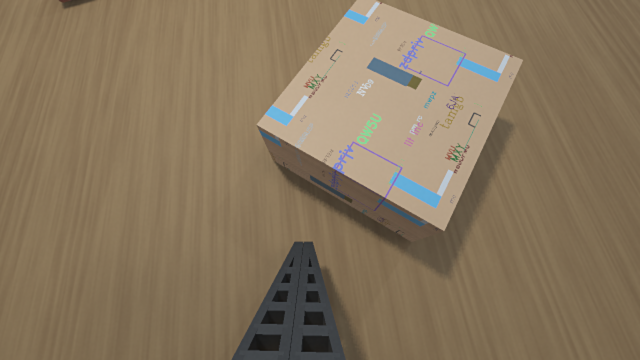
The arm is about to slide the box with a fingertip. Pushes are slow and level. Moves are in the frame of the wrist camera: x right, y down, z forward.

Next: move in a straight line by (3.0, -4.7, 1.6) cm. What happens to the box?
It slides along with almost no turn.

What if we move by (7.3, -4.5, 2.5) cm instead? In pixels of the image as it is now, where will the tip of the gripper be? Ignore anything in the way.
(433, 156)

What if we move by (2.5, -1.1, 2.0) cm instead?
(350, 216)
